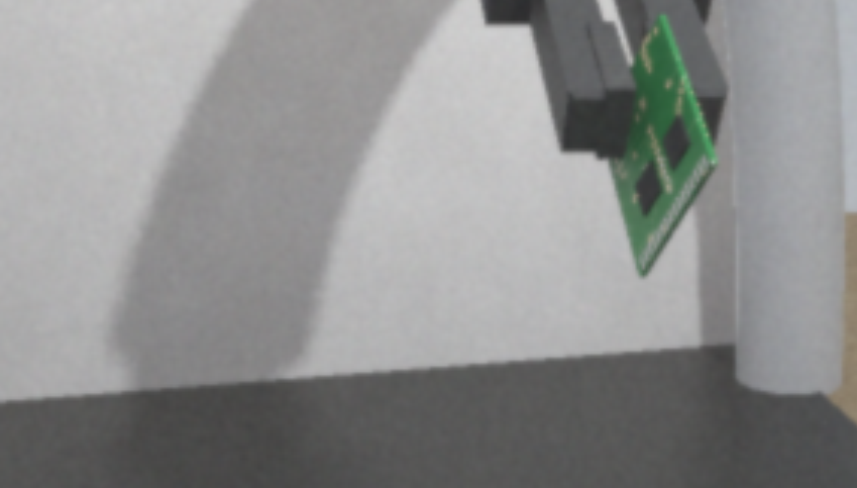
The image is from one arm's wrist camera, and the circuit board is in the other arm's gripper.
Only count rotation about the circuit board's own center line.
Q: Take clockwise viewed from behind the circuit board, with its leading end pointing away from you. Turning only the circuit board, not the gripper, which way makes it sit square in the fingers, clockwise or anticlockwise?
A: clockwise
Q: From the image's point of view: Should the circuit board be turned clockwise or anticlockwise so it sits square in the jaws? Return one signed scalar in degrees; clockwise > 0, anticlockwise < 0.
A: -17
